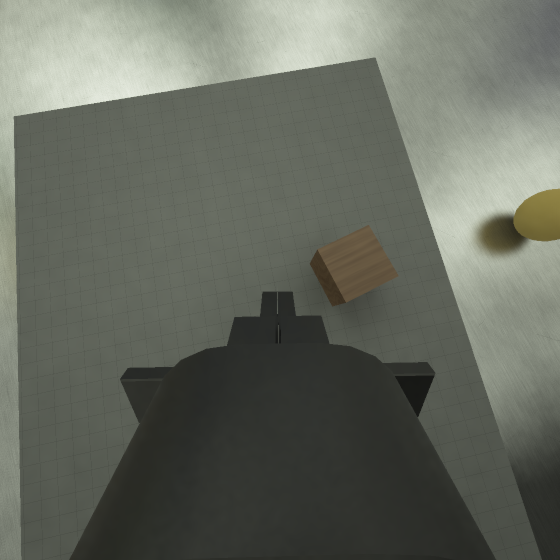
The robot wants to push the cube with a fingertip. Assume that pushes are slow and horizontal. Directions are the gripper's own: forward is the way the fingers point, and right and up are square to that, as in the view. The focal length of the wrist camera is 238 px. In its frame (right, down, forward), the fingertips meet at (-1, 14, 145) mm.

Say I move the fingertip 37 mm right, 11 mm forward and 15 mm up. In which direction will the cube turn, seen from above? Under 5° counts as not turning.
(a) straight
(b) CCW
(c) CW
a

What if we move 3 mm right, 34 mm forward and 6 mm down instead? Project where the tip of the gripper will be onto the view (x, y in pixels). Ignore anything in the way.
(280, 285)

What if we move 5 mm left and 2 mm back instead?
(269, 305)
